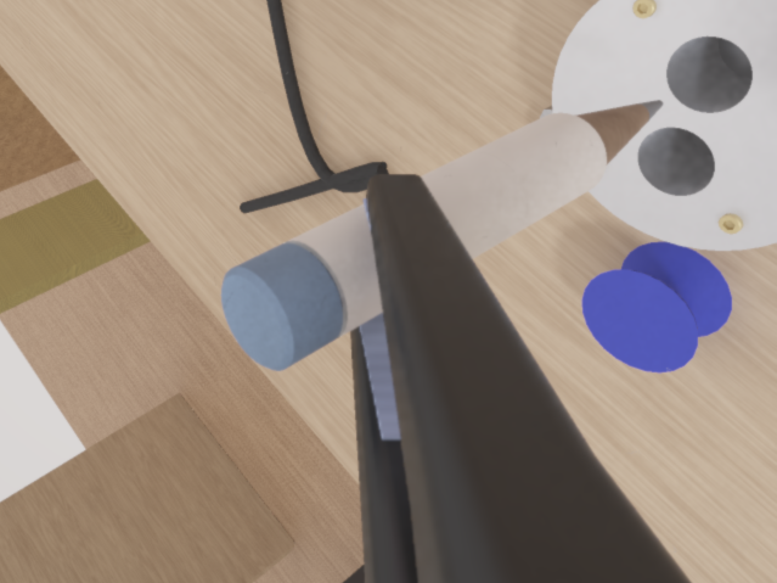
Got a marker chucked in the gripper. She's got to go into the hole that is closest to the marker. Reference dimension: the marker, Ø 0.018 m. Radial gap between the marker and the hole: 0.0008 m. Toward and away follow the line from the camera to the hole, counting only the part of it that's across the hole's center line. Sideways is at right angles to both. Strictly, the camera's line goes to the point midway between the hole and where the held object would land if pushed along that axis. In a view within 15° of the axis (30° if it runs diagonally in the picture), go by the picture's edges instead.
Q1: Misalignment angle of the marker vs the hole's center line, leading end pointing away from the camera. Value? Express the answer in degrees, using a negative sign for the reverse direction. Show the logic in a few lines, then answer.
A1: If it were straight, the marker would be seen about 31° from end-on
It's seen about 31° from end-on
Its rear end leans 31 - 31 = 0°
Answer: 0

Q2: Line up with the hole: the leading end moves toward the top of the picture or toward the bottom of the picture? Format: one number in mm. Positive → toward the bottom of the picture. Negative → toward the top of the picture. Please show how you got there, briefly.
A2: Leading end at [659, 103], hole at [707, 75]
Gap along the axis ≈ 23.1 mm
Pushed straight in, it lands at [706, 74]
Its miss has a component of 1.3 px toward the top of the picture
Scale that way ≈ 4.13 px/mm
Offset = 1.3 / 4.13 = 0.3 mm
Answer: +0.3

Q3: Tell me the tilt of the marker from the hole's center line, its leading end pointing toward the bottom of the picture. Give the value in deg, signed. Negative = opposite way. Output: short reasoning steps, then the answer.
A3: Leading end at [659, 103]
50 mm back along its center line: [528, 173]
If it were straight, that would be at [534, 180]
The difference has a component of 8.9 px toward the top of the picture
At about 5.03 px/mm, that's 8.9 / 5.03 = 1.8 mm
Its rear end leans asin(1.8 / 50) = 2° that way, so its leading end points toward the bottom of the picture
Answer: +2
